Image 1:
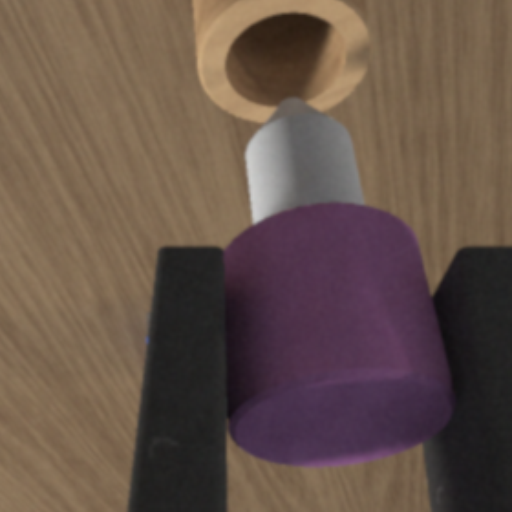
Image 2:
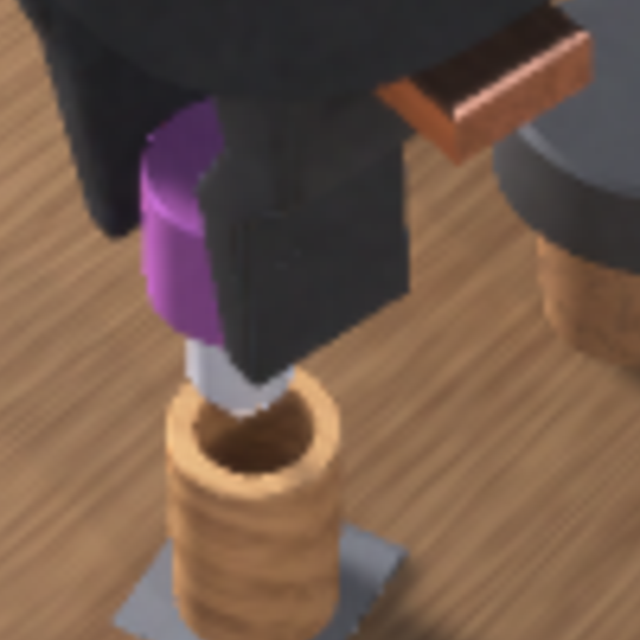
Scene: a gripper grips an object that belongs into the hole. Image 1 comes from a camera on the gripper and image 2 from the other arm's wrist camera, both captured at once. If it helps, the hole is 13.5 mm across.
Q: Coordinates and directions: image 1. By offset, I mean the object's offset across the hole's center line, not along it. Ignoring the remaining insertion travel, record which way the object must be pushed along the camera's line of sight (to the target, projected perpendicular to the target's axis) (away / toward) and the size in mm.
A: Toward, 1.8 mm
